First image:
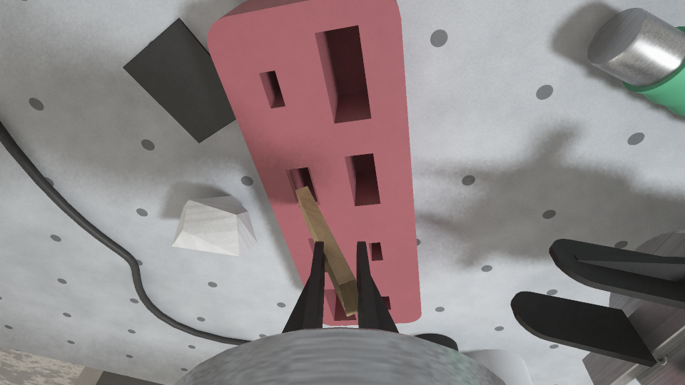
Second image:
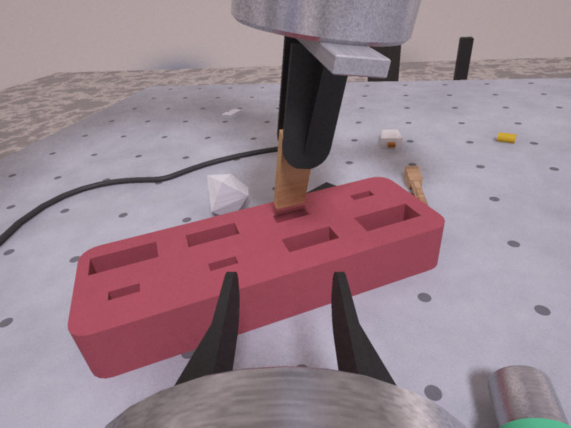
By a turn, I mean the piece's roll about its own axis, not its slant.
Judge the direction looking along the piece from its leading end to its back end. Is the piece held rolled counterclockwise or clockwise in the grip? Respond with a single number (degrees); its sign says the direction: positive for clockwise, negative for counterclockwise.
9
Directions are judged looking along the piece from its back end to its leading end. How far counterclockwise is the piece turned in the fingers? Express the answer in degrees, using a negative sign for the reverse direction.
9
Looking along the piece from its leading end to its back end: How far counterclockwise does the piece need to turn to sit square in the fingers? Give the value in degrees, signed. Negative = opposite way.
9
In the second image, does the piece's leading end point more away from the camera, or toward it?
Away
